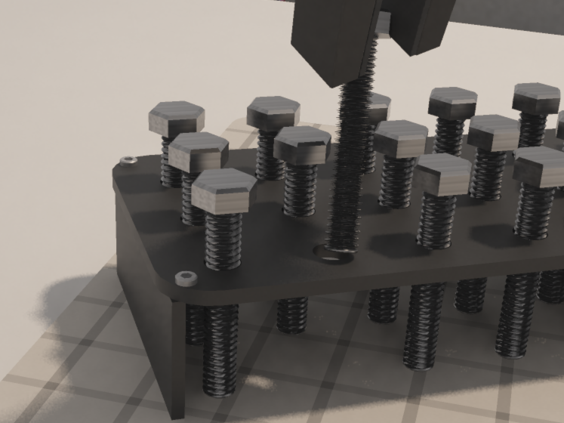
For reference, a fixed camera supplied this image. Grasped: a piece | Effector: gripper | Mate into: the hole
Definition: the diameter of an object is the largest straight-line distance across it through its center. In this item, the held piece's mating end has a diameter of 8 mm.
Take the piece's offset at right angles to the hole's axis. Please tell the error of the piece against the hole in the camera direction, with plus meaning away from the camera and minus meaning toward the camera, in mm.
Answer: -2.6 mm

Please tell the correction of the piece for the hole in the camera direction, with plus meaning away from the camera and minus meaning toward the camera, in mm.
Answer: +2.6 mm

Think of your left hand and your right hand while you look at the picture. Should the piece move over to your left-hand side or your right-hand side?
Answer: It should move over to the left-hand side.

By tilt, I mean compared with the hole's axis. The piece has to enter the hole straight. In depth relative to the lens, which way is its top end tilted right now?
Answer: Away from the lens

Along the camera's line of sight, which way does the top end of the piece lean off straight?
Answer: Away from the camera
